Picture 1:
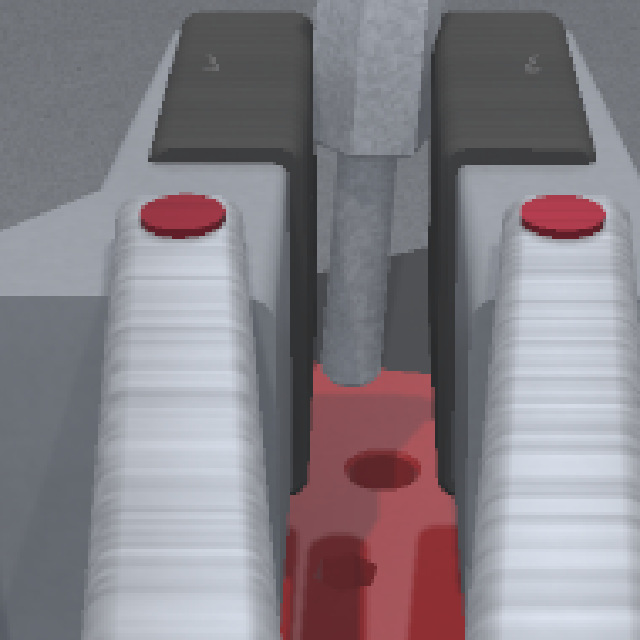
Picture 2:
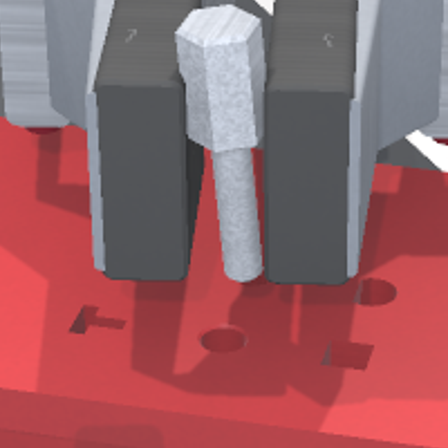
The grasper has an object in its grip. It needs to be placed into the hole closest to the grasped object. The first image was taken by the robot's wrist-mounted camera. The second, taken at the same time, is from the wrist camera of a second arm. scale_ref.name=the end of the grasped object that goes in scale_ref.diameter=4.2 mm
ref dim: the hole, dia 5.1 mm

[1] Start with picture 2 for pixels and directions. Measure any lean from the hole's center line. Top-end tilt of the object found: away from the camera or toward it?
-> The top end is tilted 2° toward the camera.

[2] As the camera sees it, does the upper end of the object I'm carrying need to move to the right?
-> Yes

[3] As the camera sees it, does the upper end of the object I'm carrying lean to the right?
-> No

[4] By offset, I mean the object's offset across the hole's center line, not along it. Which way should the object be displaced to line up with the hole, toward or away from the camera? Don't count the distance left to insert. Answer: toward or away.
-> toward

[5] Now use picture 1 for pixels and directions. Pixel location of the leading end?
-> (349, 378)

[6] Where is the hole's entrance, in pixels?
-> (382, 469)

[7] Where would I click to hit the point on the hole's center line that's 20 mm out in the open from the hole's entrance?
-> (382, 221)

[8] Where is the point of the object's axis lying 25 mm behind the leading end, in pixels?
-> (376, 48)

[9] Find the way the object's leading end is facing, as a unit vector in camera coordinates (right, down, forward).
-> [-0.07, 0.96, 0.27]

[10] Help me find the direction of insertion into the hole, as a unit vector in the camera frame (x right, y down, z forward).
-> [0.00, 0.95, 0.31]

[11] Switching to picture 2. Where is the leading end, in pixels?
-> (244, 274)

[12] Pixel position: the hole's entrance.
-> (223, 338)

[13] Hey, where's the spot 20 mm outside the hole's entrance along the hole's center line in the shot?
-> (220, 184)

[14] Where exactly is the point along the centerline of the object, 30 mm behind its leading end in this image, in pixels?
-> (219, 36)

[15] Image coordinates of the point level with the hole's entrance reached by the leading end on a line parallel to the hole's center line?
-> (244, 334)

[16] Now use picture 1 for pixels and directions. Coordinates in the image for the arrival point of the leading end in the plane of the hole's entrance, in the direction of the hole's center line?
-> (350, 475)

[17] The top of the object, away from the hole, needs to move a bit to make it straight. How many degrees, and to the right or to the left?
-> 4° to the left
